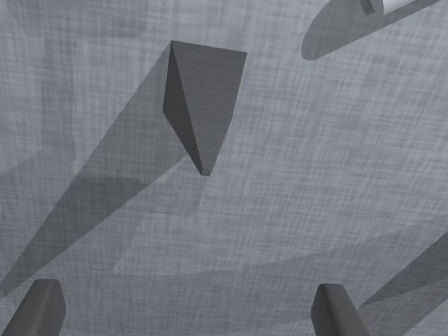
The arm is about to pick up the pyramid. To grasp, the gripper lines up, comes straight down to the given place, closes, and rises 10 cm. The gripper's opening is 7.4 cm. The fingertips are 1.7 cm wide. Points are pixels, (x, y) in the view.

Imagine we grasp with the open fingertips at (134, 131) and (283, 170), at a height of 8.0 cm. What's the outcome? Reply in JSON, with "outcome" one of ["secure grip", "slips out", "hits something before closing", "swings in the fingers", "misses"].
{"outcome": "secure grip"}
